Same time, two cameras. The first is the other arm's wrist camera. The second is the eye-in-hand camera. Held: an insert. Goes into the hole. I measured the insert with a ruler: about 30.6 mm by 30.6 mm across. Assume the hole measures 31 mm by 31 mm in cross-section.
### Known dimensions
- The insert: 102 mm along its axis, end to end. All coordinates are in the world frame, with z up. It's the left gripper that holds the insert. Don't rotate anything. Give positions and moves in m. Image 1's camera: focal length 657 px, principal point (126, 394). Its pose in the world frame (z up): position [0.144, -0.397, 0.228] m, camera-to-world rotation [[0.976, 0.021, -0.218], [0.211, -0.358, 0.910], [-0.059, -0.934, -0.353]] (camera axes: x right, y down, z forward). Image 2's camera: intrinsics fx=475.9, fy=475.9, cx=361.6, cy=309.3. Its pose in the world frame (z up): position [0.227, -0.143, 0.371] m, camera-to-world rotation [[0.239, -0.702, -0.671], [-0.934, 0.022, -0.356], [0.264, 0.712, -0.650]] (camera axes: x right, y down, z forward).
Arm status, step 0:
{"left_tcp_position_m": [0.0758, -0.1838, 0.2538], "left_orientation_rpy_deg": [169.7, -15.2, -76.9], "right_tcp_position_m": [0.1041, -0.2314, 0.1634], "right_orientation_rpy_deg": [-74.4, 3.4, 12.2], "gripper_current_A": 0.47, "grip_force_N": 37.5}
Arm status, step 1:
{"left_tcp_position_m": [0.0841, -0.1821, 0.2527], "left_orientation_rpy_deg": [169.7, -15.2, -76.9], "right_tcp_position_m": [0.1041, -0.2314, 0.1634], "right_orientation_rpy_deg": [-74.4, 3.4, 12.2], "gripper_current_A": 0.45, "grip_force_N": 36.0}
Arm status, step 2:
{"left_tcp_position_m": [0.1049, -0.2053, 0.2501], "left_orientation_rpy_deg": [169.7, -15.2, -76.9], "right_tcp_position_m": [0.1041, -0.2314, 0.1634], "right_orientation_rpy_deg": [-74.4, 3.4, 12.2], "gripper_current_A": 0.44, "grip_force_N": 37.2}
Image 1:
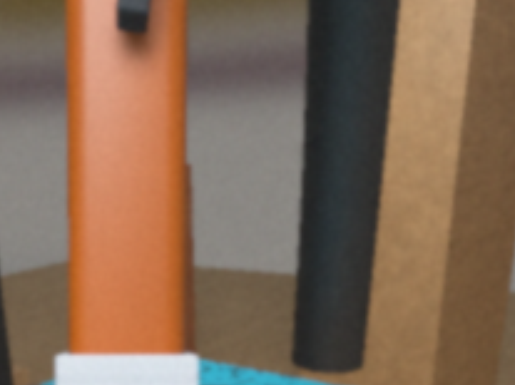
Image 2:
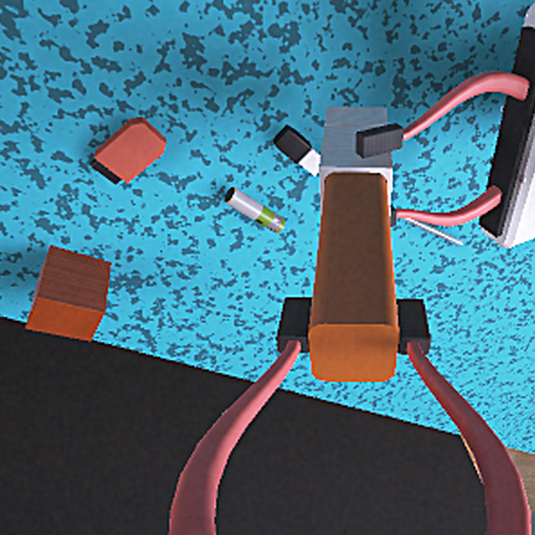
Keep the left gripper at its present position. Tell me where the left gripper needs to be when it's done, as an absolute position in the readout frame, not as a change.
[0.1049, -0.2053, 0.2501]
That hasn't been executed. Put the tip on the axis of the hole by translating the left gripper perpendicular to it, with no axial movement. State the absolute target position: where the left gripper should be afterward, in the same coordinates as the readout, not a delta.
[0.1049, -0.2053, 0.2501]
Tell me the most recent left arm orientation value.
[169.7, -15.2, -76.9]
